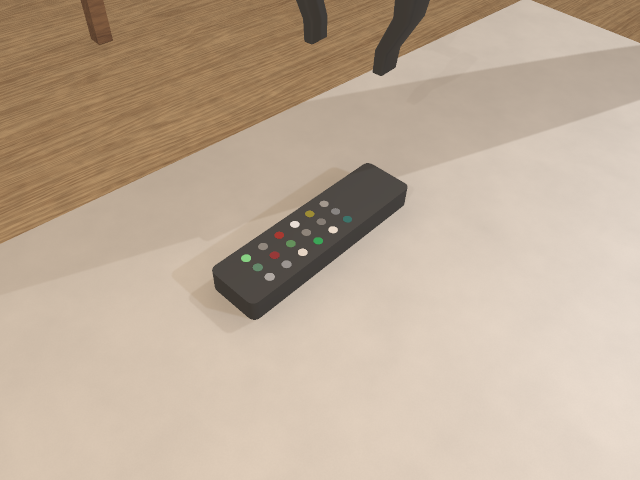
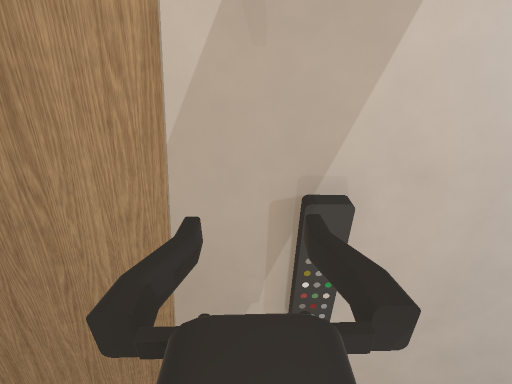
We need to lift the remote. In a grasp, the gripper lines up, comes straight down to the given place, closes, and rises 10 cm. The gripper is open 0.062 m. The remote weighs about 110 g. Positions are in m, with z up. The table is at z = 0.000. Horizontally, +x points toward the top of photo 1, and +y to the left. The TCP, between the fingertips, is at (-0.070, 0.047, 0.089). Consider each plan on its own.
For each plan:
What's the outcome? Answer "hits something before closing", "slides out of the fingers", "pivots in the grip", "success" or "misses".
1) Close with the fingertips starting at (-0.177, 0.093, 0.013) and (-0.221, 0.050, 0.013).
success
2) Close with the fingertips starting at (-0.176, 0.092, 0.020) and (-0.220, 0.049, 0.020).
misses
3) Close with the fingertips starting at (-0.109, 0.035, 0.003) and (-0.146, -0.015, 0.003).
slides out of the fingers
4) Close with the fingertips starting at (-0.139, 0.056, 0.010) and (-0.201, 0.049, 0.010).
hits something before closing
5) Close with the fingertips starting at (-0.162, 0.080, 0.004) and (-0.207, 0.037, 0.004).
success
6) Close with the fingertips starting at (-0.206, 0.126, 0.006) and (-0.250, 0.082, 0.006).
success
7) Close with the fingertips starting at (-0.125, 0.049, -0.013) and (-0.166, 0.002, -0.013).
hits something before closing
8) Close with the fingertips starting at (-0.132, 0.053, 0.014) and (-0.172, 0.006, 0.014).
success
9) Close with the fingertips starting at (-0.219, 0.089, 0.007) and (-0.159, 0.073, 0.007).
hits something before closing
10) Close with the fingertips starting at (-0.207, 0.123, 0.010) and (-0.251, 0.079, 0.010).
success
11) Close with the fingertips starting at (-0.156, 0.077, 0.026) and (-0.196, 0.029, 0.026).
misses
